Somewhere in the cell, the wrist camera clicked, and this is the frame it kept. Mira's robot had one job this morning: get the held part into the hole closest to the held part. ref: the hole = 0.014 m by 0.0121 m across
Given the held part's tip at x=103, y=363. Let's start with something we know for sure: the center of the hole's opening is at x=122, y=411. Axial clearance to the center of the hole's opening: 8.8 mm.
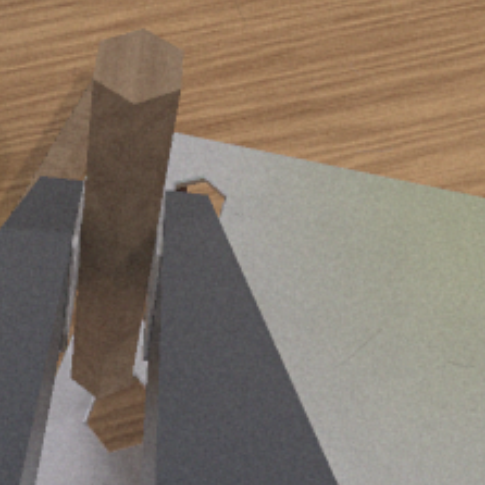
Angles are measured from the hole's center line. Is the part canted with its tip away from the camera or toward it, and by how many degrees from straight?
Tip away from the camera, 5°

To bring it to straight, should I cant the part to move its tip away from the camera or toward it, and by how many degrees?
Tip toward the camera, 5°

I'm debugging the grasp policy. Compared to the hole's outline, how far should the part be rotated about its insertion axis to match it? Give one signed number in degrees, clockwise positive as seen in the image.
15°

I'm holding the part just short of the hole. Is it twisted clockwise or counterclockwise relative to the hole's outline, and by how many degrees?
Counterclockwise, 15 degrees.

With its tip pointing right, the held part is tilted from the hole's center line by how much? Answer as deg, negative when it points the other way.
-9

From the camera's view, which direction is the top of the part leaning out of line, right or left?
Right

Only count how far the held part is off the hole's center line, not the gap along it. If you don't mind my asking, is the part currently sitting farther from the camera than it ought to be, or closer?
farther

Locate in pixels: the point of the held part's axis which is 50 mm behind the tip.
x=121, y=208

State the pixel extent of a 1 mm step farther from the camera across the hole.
5.5

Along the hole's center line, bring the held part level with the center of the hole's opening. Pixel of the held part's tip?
x=108, y=386
